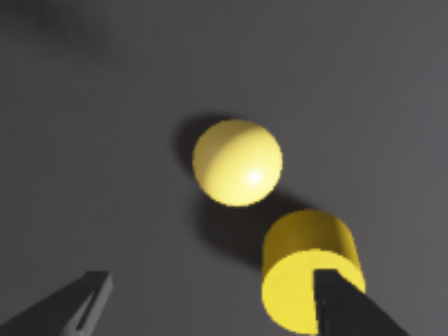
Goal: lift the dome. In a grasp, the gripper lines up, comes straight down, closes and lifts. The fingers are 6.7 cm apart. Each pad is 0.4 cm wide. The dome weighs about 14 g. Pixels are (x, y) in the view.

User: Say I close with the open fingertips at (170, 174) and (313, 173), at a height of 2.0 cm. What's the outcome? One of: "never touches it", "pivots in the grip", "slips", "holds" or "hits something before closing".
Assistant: slips
